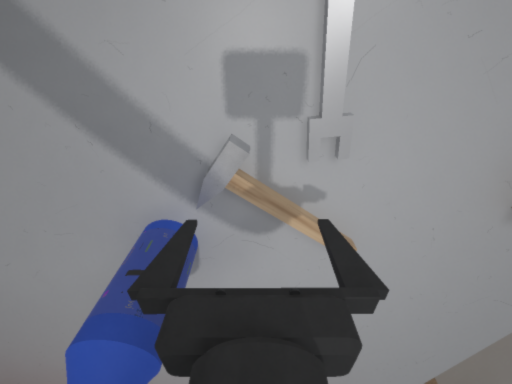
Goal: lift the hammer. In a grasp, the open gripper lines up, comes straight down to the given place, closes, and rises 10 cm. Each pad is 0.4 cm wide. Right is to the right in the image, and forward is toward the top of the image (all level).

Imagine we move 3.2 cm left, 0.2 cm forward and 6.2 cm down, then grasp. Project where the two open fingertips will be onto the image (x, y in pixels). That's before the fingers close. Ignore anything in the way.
[177, 179] and [269, 178]

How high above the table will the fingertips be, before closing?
1.5 cm

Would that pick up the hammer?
Yes.

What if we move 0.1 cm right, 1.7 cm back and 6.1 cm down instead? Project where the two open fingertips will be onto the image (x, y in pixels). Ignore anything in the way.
[214, 196] and [301, 195]

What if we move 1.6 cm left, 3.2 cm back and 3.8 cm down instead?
[194, 222] and [286, 222]

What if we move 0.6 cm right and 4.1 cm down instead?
[214, 192] and [313, 191]
